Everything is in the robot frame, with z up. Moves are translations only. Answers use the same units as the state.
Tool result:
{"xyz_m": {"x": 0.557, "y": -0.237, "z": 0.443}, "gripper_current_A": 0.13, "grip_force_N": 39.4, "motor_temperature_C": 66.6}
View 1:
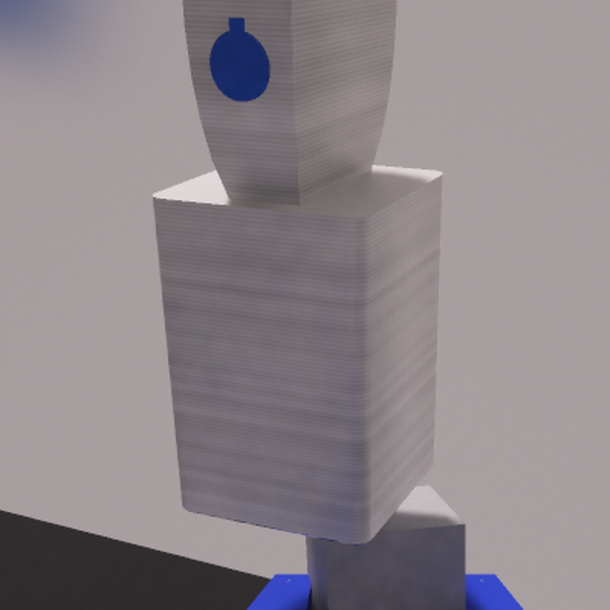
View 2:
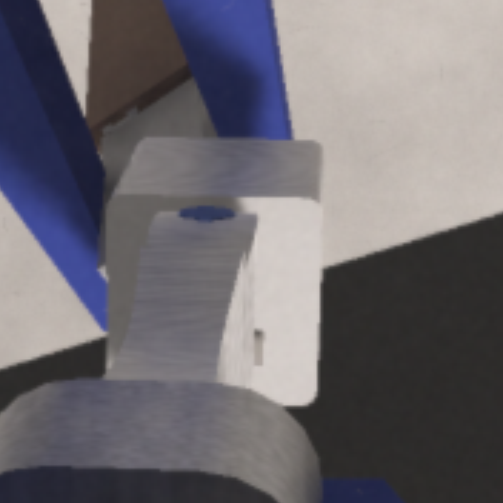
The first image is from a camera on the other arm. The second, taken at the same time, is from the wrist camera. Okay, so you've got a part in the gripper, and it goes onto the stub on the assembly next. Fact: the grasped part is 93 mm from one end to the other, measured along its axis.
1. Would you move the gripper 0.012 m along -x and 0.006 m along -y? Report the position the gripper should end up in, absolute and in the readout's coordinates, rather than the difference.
{"x": 0.545, "y": -0.243, "z": 0.443}
